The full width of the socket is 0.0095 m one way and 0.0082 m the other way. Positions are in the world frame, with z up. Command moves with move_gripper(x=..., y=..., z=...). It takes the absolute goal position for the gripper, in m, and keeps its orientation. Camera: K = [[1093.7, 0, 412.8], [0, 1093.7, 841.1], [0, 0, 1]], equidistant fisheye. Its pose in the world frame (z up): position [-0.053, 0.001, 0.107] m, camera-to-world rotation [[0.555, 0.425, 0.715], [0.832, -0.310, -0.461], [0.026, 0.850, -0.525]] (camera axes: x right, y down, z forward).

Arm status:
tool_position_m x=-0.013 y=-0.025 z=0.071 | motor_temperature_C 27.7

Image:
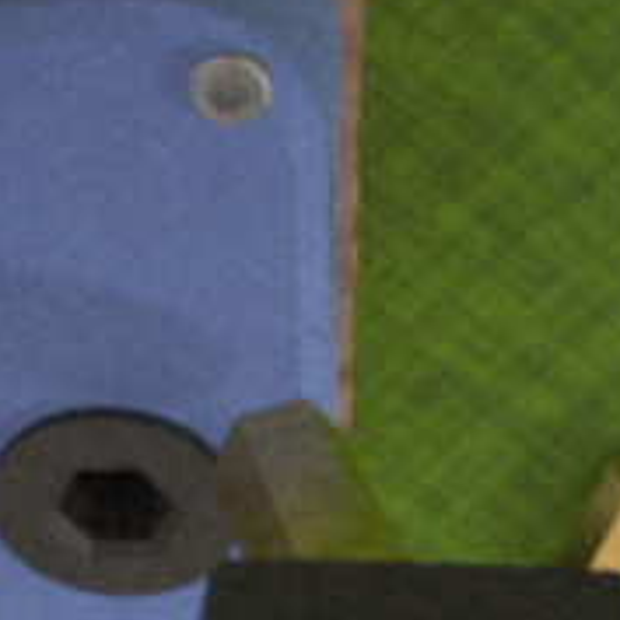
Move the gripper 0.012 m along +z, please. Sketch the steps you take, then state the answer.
Now at x=-0.013 y=-0.025 z=0.071
Move by x=0.000 y=0.000 z=0.012
x: -0.013 + 0.000 = -0.013
y: -0.025 + 0.000 = -0.025
z: 0.071 + 0.012 = 0.083
Answer: move_gripper(x=-0.013, y=-0.025, z=0.083)
